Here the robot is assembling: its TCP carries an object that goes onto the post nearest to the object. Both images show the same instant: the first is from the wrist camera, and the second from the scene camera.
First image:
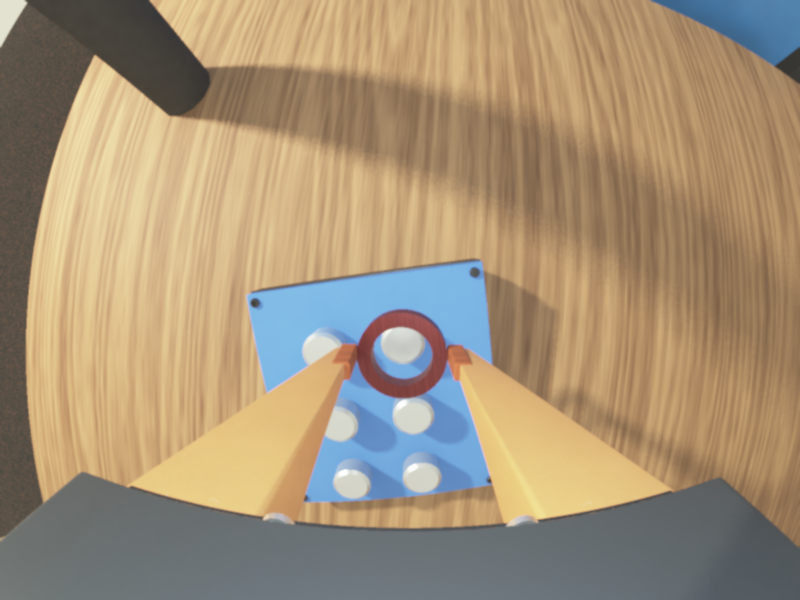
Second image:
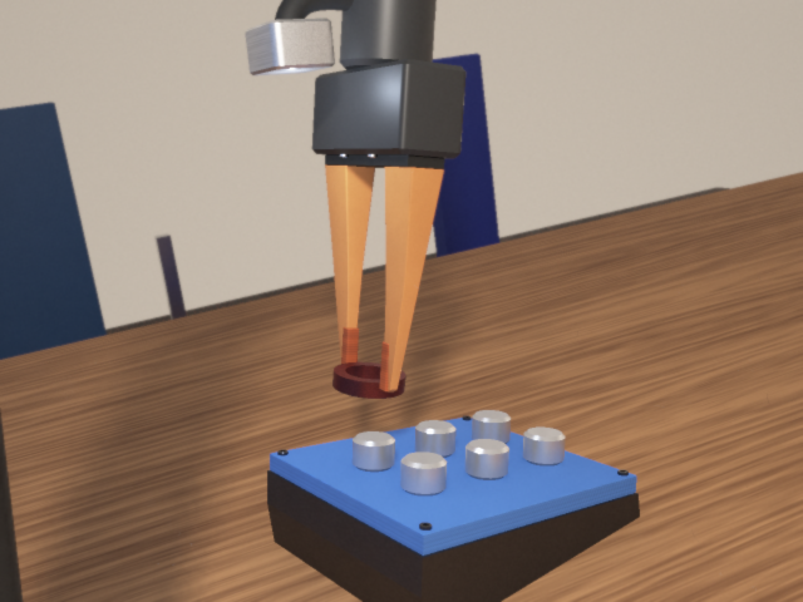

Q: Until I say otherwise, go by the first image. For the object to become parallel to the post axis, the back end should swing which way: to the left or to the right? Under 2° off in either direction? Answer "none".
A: Right

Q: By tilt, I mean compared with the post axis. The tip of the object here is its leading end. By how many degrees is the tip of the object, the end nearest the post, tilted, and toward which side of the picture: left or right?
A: 4° to the right

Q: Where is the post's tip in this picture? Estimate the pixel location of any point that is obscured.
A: [403, 344]

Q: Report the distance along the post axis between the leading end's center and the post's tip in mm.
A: 28.6 mm

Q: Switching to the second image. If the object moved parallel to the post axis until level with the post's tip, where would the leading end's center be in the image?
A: [367, 437]

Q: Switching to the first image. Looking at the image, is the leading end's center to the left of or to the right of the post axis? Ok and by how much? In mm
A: 0.0 mm

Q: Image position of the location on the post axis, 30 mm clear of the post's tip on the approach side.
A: [403, 360]

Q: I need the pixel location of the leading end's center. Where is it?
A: [403, 351]

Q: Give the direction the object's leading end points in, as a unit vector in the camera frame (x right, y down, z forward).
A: [0.09, -0.15, 0.98]

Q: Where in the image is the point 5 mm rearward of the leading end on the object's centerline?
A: [402, 354]

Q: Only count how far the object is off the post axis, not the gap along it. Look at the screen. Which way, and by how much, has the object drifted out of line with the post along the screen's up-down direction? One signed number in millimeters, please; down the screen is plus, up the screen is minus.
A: -4.3 mm

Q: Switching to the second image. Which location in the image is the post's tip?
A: [374, 436]

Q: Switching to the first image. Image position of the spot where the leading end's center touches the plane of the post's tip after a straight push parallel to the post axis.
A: [403, 336]

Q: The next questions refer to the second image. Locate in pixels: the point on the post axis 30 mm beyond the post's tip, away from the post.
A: [375, 384]

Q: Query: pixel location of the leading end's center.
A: [368, 387]

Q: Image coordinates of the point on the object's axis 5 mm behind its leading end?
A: [369, 379]

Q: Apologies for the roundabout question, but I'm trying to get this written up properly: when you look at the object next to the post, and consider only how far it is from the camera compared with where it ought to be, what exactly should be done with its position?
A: Move it farther from the camera

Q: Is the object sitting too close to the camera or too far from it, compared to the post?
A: Too close

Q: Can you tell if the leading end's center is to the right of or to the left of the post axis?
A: Left

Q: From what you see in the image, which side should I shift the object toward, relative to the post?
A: The right
